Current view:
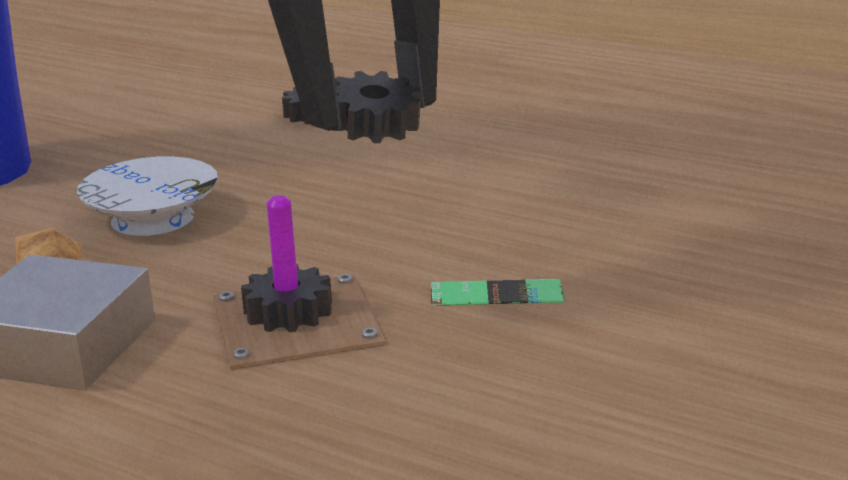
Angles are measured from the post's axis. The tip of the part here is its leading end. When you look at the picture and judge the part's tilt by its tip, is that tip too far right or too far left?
The tip is too far left.
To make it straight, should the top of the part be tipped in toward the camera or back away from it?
It should be tipped 9 degrees back away from the camera.
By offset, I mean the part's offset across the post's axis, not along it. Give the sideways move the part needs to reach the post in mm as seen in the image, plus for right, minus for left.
-41.4 mm
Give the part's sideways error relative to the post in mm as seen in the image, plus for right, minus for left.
+41.4 mm
